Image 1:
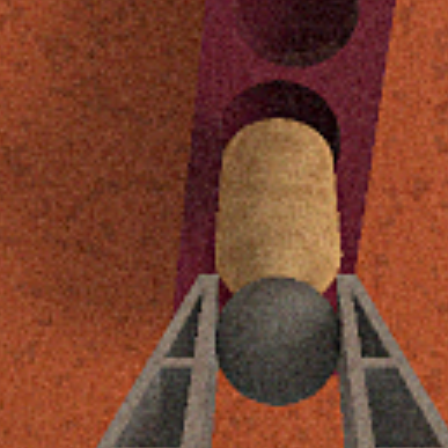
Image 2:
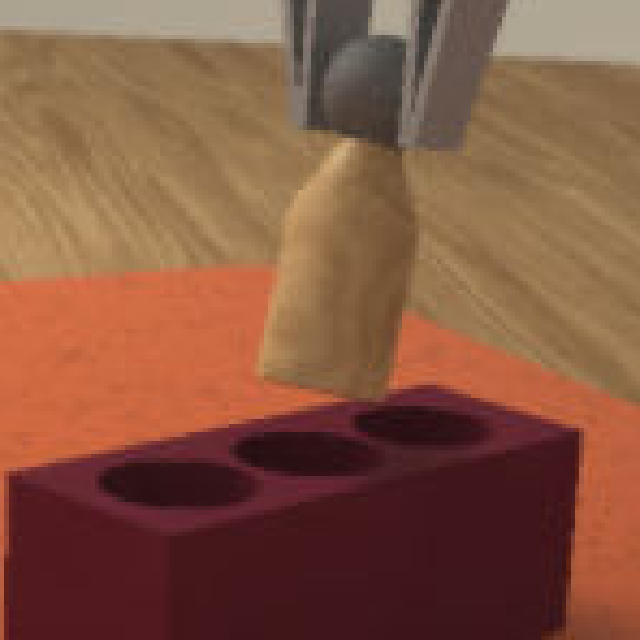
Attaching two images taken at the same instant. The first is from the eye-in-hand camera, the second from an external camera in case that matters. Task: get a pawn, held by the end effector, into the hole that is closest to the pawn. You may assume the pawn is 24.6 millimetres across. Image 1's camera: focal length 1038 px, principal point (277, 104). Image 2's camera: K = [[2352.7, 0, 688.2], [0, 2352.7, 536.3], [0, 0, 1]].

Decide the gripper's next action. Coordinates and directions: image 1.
Tilt the pawn's rear end 16° towards the camera, pivoting on its leading end. Move the pawn 2 mm towards the camera. Then push it straight in.
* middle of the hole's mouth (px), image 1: (278, 141)
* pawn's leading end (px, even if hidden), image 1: (277, 165)
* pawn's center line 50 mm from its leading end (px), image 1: (277, 316)
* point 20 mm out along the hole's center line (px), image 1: (277, 165)
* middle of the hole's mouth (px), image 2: (308, 453)
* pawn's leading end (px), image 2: (320, 389)
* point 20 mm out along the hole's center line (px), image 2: (314, 350)
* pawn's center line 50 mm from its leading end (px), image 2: (375, 127)
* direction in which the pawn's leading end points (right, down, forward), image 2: [-0.22, 0.97, 0.06]
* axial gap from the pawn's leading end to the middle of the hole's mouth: 12 mm
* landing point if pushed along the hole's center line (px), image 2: (316, 451)
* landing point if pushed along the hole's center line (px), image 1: (278, 150)
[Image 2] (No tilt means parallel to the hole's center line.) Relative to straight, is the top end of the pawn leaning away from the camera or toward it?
It leans 13 degrees away from the camera.
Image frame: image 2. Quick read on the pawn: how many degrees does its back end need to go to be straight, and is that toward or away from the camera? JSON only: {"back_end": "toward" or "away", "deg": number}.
{"back_end": "toward", "deg": 13}
